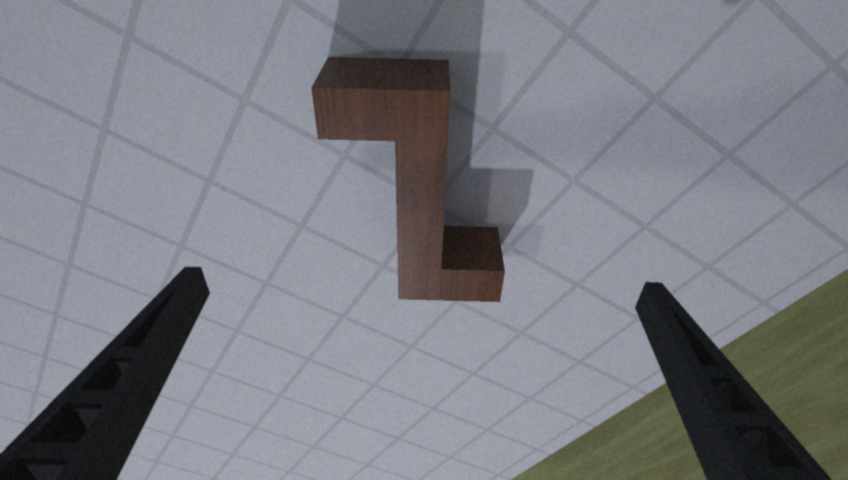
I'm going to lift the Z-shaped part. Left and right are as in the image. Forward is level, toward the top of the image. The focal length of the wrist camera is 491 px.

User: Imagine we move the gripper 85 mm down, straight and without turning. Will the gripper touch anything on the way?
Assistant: Yes.
